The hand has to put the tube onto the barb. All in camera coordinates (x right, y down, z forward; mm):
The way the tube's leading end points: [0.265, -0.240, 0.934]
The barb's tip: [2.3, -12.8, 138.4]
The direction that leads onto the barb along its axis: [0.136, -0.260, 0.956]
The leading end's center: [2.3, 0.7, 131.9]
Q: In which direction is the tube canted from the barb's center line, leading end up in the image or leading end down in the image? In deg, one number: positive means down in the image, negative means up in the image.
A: 1
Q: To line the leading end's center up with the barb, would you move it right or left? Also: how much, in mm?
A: 1.3 mm left
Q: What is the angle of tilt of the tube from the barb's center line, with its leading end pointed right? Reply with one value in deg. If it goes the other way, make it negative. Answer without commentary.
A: 8
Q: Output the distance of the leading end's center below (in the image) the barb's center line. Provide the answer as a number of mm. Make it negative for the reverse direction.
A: 11.3
